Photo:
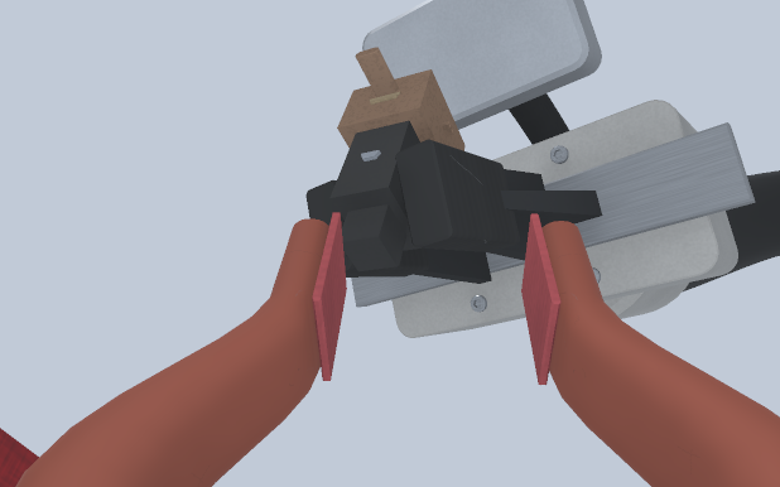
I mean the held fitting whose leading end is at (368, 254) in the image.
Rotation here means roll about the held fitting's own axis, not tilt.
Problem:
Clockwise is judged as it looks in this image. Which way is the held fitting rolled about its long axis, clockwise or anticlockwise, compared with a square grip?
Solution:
Clockwise

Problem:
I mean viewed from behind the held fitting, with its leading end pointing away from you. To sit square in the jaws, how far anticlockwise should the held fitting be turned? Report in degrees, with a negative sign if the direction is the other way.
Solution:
-11.5
